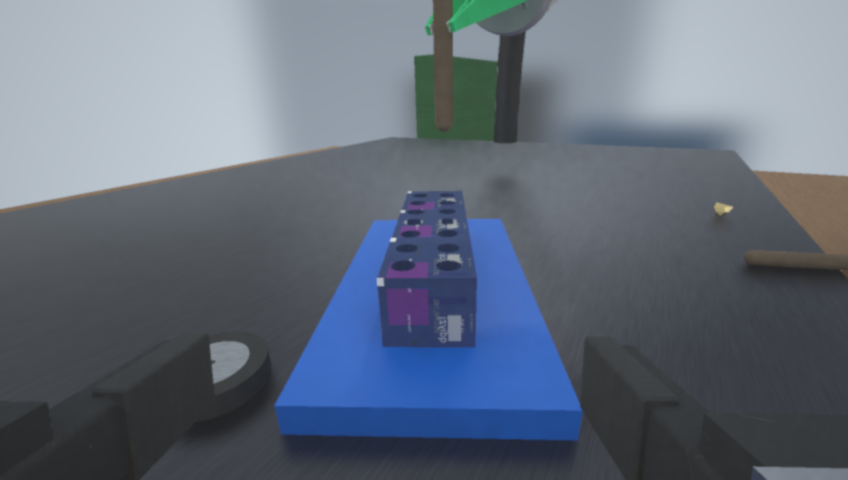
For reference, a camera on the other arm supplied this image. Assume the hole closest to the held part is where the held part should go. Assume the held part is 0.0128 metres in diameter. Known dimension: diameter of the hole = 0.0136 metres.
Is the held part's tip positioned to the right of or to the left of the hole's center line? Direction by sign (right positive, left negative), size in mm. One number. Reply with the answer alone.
-1.7
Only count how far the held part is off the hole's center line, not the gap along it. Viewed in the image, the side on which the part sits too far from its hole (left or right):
Left
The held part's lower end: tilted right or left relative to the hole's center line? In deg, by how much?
0°
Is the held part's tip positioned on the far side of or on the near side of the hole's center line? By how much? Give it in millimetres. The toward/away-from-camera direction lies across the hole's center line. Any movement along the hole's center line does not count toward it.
Hard to tell from this view: probably between 4.0 mm to the near side and 8.0 mm to the far side. I'd look again from closer, or from another side.
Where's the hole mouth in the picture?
[447, 211]
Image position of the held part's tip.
[444, 131]
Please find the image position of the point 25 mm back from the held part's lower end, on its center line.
[443, 94]
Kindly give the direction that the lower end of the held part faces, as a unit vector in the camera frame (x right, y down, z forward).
[0.03, 0.93, 0.36]
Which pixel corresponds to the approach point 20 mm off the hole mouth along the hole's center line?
[447, 186]
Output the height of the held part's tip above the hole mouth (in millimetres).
60.3 mm
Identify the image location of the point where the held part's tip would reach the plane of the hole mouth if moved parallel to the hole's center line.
[445, 212]
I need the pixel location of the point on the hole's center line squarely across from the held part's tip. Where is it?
[446, 131]
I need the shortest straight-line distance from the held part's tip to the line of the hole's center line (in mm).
3.0 mm
